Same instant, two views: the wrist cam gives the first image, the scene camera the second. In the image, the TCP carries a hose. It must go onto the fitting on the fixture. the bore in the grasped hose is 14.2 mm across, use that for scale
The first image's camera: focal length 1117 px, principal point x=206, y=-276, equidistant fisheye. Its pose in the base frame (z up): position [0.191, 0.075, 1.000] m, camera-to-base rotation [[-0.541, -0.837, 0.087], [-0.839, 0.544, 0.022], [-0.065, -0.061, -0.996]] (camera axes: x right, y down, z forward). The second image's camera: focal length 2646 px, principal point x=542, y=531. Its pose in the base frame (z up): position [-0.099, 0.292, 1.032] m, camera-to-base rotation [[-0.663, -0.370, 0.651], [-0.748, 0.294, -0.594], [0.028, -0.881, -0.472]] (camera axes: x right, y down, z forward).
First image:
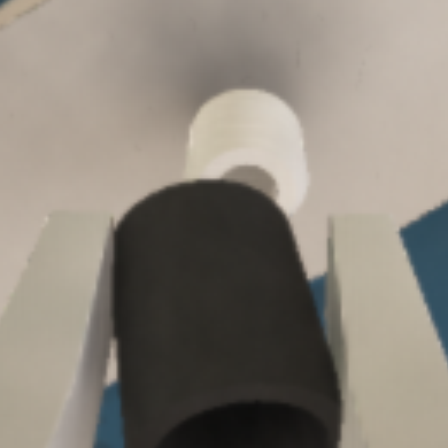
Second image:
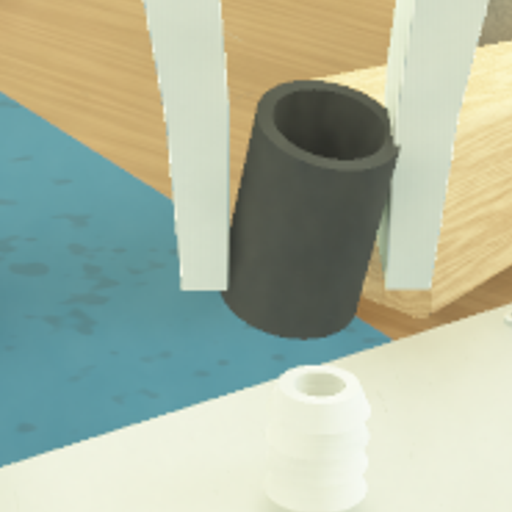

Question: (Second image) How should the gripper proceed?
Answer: Tilt the hose's tail end 10° left and 12° farther from the camera, pivoting on its leading end. Move the hose 4 mm right and 1 mm farther from the camera. Then guide it straight on.
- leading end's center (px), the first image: x=201, y=249
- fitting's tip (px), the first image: x=246, y=193
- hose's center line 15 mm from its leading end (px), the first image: x=221, y=354
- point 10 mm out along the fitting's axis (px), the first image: x=247, y=232
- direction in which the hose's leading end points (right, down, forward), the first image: [-0.12, -0.22, 0.97]
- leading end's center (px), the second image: x=287, y=294
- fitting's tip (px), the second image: x=319, y=384
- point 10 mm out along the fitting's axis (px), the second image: x=321, y=316
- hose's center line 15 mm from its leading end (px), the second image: x=310, y=203
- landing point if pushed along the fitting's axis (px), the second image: x=285, y=385
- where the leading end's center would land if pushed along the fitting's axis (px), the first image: x=204, y=195

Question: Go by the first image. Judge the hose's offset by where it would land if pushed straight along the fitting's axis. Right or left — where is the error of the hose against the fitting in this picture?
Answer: Left

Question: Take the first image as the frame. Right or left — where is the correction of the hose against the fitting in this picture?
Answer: Right

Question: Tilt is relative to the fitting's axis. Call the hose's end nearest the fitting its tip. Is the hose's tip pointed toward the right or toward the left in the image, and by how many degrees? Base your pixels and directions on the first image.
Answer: Toward the left, 9°
